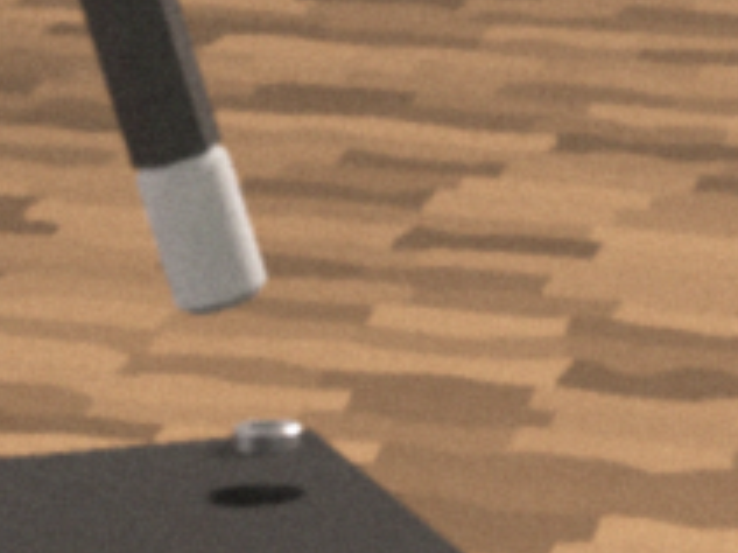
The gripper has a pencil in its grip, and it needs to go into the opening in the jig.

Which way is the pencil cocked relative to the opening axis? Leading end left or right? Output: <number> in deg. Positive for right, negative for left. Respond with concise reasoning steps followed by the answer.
Leading end at [224, 302]
20 mm back along its center line: [154, 81]
If it were straight, that would be at [213, 69]
The difference has a component of 59.1 px left
At about 11.85 px/mm, that's 59.1 / 11.85 = 5.0 mm
Its back end leans asin(5.0 / 20) = 14° that way, so its leading end points right
Answer: 14
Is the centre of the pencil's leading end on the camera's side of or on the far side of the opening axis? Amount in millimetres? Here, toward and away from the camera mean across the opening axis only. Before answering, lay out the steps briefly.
Leading end at [224, 302], opening at [253, 495]
Gap along the axis ≈ 16.2 mm
Pushed straight in, it lands at [232, 486]
Its miss has a component of 9.6 px away from the camera
Scale that way ≈ 2.51 px/mm
Offset = 9.6 / 2.51 = 3.8 mm
Answer: 3.8 mm to the far side
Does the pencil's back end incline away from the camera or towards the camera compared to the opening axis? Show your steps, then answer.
If it were straight, the pencil would be seen about 80° from end-on
It's seen about 77° from end-on
Its back end leans 80 - 77 = 3° towards the camera, so its leading end points away from the camera
Answer: towards
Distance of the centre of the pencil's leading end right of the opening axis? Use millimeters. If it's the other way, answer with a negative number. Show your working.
Leading end at [224, 302], opening at [253, 495]
Gap along the axis ≈ 16.2 mm
Pushed straight in, it lands at [232, 486]
Its miss has a component of 20.3 px left
Scale that way ≈ 11.66 px/mm
Offset = 20.3 / 11.66 = 1.7 mm
Answer: -1.7
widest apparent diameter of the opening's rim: 105 px
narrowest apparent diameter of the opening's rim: 23 px
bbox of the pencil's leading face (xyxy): [190, 289, 257, 315]
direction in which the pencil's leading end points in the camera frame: [0.29, 0.93, 0.25]
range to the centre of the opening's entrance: 35.1 cm
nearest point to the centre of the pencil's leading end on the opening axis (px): [245, 309]
